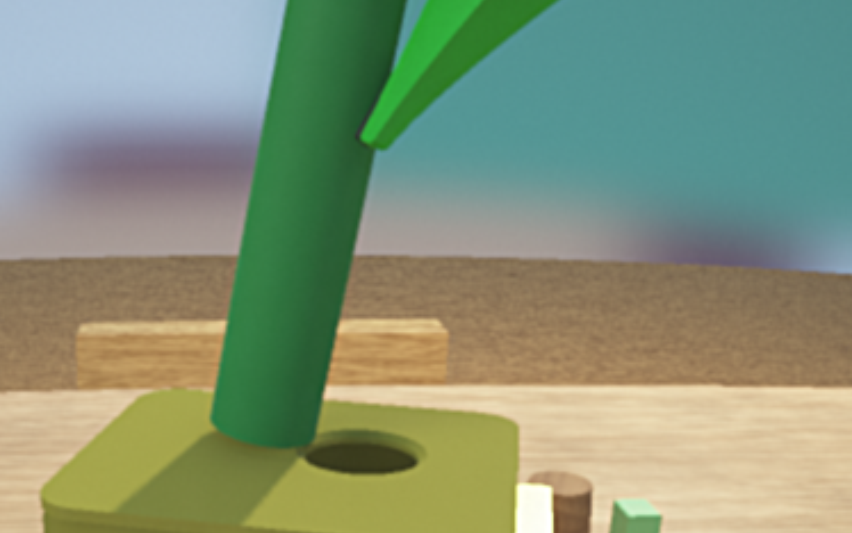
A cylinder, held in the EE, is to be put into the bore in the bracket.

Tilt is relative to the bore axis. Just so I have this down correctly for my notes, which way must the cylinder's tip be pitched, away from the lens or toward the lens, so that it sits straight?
Toward

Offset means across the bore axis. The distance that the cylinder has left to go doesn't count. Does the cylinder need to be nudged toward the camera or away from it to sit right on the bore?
Toward it

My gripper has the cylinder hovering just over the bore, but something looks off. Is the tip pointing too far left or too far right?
Too far left.

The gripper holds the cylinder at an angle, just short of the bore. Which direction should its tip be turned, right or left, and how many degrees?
Right, 10 degrees

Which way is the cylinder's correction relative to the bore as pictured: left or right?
Right

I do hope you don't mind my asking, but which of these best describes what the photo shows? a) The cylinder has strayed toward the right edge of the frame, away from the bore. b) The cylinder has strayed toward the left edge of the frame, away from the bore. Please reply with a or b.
b

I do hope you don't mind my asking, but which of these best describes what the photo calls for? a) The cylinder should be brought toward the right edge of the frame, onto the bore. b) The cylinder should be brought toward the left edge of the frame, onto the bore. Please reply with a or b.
a
